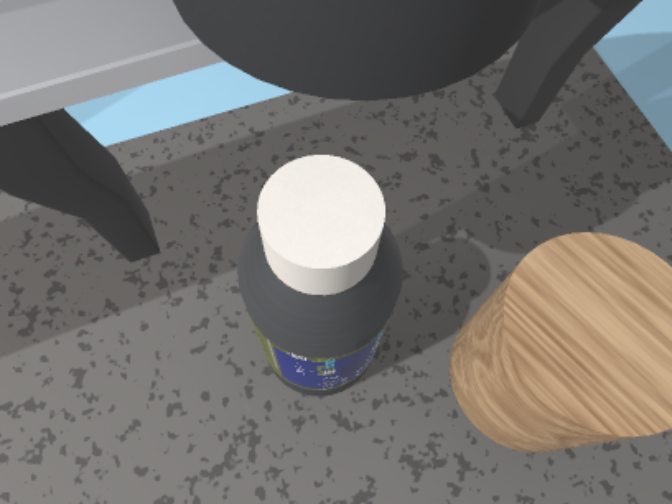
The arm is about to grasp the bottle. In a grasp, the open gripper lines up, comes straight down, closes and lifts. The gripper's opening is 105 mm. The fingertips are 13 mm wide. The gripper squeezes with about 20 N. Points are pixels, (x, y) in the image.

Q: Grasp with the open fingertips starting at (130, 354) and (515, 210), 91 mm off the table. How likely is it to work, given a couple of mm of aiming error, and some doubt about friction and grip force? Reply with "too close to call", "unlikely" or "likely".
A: too close to call
